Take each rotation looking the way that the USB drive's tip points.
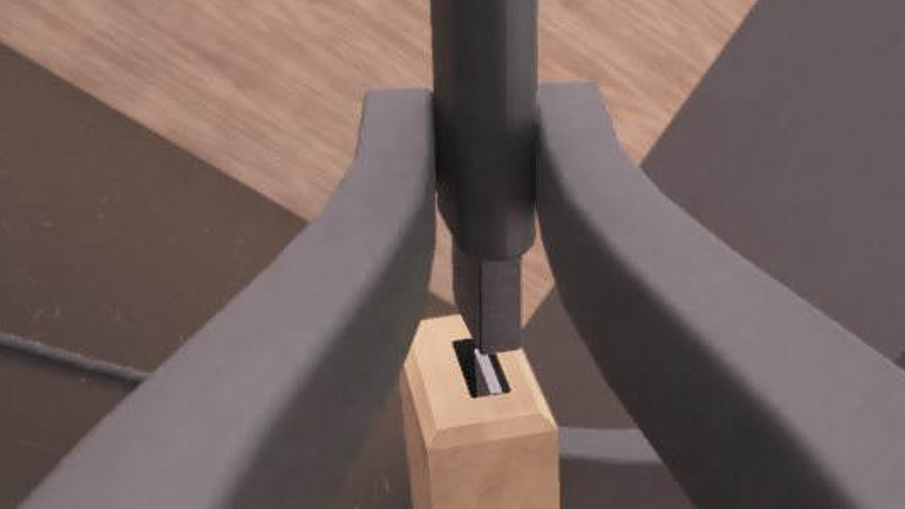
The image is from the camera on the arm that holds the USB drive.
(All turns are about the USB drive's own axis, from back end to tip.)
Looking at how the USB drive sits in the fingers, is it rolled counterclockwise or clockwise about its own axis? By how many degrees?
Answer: Counterclockwise, 14 deg
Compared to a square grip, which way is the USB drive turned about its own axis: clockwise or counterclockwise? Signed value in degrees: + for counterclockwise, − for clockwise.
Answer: 14
